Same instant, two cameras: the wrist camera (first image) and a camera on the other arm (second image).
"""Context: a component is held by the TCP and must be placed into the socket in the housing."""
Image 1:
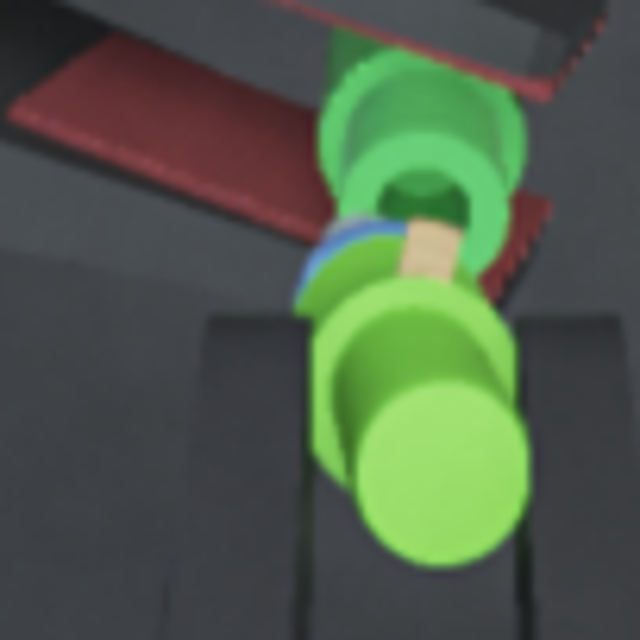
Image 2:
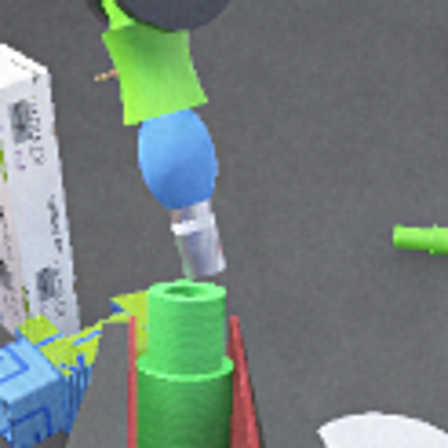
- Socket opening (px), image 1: [423, 213]
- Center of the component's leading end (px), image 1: [359, 257]
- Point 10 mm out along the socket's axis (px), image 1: [423, 293]
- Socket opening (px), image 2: [187, 290]
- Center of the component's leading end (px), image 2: [205, 272]
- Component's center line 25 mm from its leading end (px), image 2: [155, 70]
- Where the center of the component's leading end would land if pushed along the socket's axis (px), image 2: [204, 297]
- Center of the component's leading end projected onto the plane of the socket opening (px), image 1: [361, 232]
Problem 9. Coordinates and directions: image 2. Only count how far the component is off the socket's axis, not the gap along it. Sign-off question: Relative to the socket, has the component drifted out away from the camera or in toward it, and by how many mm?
In toward the camera, 3 mm
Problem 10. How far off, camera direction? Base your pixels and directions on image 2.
3 mm too close to the camera.
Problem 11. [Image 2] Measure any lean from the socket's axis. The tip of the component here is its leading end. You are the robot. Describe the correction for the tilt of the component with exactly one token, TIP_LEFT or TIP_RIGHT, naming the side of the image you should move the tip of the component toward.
TIP_LEFT
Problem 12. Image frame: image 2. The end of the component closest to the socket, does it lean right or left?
It leans right.
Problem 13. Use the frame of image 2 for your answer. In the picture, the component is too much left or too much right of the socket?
Too much right
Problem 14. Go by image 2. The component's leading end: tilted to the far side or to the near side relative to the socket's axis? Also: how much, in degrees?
Near side, 1°
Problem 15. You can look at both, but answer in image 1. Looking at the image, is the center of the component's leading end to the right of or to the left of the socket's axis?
Left
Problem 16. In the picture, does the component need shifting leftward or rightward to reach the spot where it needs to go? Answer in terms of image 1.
It needs shifting rightward.
